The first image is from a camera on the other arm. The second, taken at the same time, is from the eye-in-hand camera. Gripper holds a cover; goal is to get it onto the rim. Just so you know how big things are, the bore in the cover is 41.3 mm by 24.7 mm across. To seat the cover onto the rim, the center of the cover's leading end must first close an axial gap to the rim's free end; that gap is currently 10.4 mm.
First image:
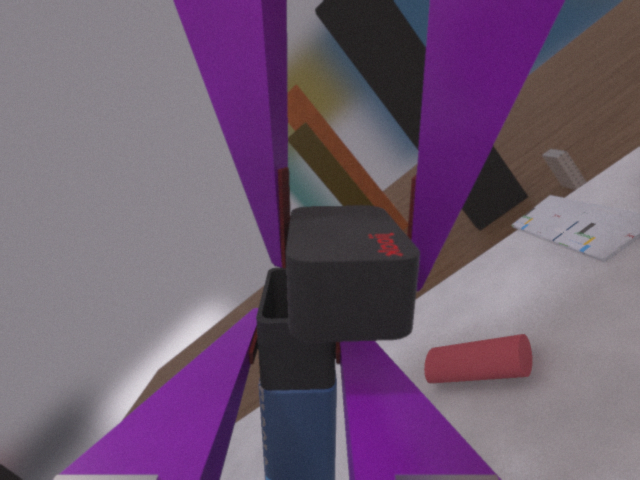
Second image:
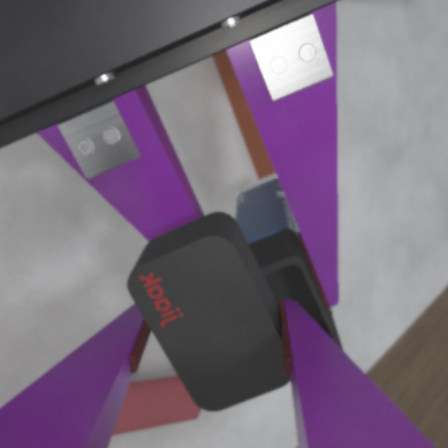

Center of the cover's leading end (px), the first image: (343, 292)
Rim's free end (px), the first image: (297, 290)
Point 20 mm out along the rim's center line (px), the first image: (296, 233)
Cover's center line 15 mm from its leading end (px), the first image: (344, 239)
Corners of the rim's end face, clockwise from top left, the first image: (268, 267), (329, 266), (337, 322), (254, 323)
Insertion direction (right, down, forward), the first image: [0.00, 0.95, 0.32]
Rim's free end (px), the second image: (289, 321)
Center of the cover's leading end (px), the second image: (218, 294)
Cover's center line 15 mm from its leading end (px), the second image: (214, 322)
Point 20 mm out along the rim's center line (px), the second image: (294, 361)
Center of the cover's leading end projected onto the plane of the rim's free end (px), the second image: (220, 277)
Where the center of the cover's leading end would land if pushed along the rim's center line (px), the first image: (342, 326)
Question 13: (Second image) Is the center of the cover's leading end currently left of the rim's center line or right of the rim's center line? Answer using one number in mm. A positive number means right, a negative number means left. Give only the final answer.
-20.5
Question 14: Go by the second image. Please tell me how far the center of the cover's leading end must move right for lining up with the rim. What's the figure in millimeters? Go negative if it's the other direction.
20.5
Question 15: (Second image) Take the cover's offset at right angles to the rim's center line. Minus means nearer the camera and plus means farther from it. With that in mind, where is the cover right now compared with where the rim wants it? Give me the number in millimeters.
-15.5 mm
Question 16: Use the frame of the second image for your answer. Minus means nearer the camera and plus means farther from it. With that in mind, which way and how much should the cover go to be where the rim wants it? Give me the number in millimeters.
+15.5 mm
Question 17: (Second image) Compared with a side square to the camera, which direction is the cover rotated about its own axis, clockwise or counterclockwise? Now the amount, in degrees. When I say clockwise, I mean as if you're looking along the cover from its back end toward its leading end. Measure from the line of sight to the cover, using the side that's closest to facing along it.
Counterclockwise, 33°
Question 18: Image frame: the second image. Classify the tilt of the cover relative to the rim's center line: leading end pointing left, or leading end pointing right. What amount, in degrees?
0°
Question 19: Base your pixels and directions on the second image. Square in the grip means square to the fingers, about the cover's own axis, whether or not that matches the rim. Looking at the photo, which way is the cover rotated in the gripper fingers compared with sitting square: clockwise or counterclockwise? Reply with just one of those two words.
counterclockwise
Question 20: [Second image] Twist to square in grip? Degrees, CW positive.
+26°
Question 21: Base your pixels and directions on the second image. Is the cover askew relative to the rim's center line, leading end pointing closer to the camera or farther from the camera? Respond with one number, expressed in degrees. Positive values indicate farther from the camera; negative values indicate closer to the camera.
1
